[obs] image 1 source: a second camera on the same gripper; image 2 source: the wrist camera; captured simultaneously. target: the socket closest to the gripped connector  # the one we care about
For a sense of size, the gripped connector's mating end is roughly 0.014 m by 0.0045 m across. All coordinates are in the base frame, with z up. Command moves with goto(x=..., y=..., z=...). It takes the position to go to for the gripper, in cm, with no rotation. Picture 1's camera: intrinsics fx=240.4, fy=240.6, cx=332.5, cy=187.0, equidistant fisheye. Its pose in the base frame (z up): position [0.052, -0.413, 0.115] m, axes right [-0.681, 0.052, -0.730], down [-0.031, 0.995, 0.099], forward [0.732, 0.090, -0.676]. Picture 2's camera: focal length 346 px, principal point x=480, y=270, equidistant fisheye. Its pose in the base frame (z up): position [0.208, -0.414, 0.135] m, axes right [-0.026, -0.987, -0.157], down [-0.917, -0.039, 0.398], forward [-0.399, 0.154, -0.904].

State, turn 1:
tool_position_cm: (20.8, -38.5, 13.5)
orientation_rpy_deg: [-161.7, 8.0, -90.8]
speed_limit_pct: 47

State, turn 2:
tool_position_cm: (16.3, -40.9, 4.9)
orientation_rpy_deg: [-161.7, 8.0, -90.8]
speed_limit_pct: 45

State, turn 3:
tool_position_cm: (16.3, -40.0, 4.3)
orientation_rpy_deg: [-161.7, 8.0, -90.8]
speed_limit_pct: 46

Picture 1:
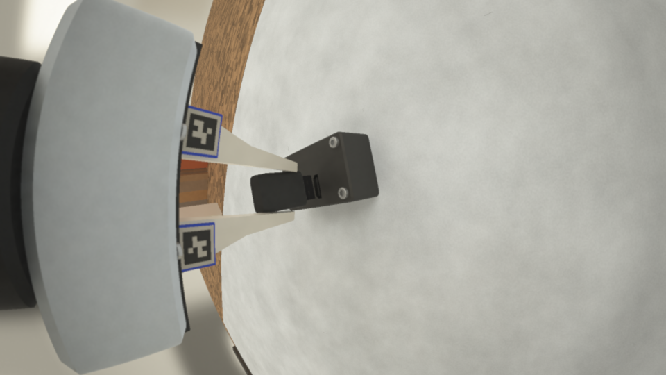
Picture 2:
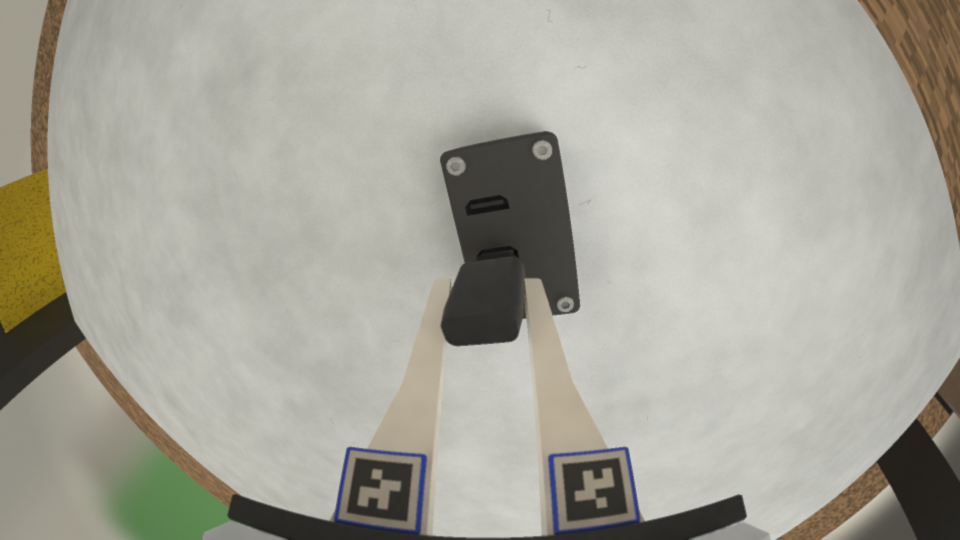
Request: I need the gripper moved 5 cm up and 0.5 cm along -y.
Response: goto(x=16.3, y=-40.5, z=9.3)
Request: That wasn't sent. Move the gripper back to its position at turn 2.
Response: goto(x=16.3, y=-40.9, z=4.9)
